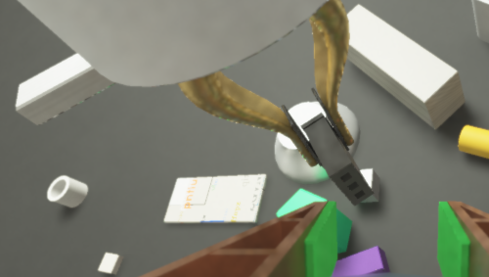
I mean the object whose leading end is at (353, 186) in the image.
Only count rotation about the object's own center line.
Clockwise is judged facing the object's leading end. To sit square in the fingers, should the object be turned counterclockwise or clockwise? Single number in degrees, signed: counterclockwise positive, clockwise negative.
-4
